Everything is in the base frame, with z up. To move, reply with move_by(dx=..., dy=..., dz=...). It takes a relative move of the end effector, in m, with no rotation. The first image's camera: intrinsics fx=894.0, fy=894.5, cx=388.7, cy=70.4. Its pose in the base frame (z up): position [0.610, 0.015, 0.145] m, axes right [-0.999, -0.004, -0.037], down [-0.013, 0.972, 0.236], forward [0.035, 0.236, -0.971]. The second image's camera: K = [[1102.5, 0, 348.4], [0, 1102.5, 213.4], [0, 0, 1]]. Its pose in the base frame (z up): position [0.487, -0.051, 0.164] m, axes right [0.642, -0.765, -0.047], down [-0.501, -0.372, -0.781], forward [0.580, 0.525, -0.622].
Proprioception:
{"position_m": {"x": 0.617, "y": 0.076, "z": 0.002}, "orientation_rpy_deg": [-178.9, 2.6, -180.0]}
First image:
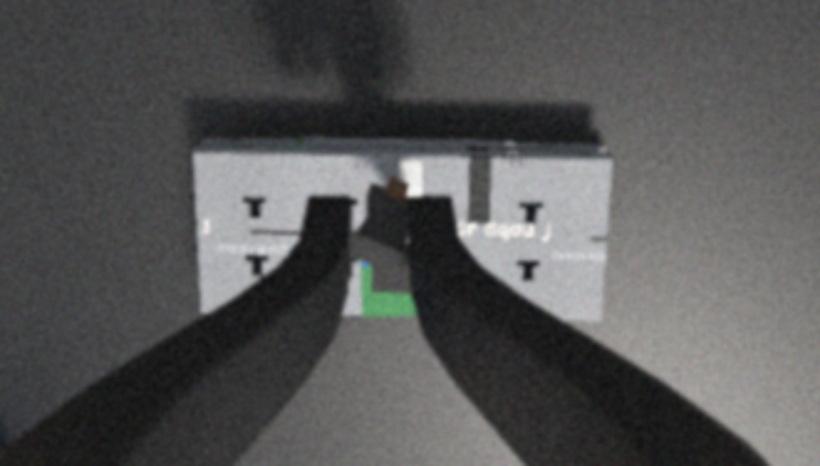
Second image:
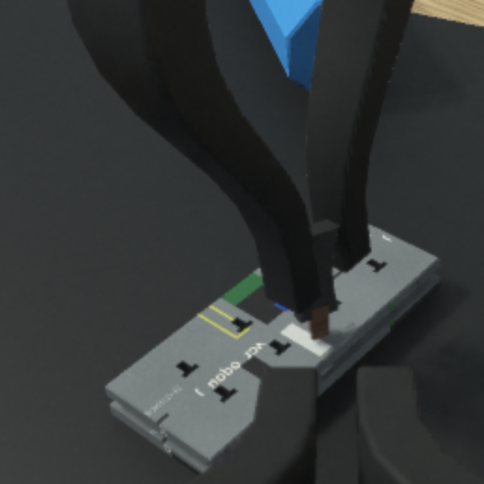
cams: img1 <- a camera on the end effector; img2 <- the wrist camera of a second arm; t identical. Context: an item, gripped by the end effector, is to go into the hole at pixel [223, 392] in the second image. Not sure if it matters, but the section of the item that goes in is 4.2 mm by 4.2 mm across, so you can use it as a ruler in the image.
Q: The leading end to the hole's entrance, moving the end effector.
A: move_by(dx=-0.025, dy=0.005, dz=-0.001)
